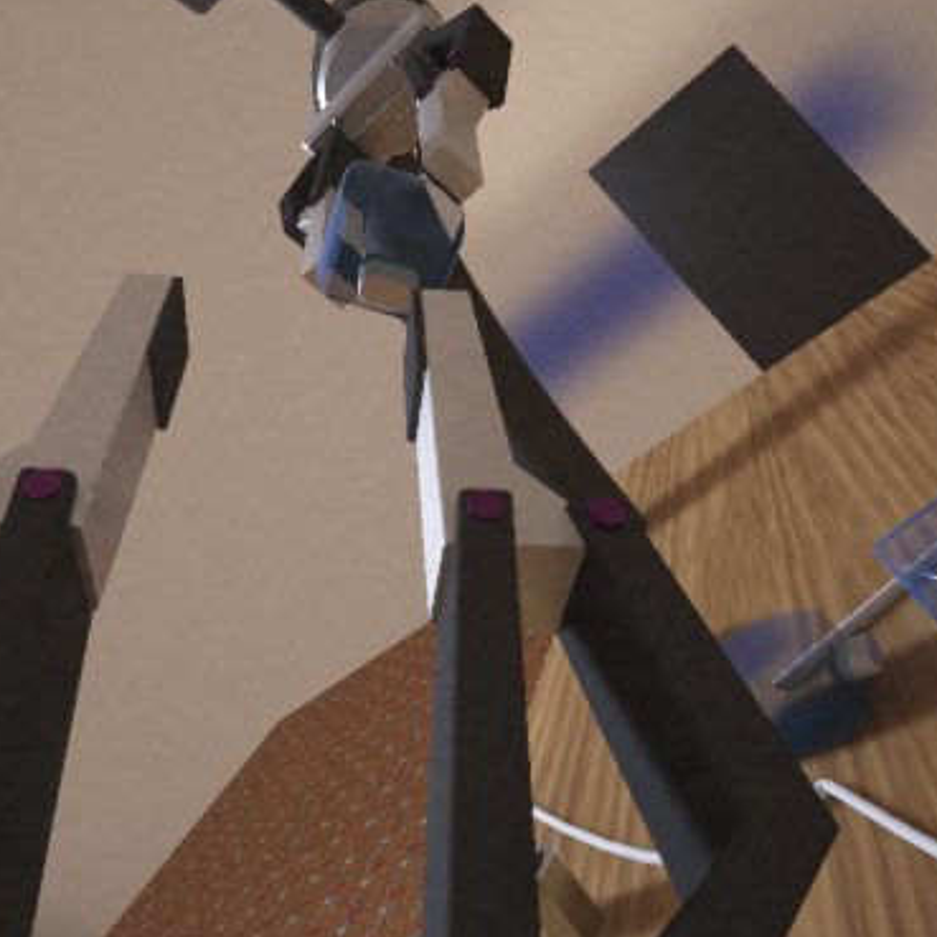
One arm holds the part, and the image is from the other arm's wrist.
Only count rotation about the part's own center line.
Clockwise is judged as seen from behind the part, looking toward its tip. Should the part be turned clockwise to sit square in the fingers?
No

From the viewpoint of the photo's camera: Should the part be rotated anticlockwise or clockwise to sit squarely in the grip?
Clockwise

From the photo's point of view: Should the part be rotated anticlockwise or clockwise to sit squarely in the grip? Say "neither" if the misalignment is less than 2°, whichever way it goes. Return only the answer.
Clockwise
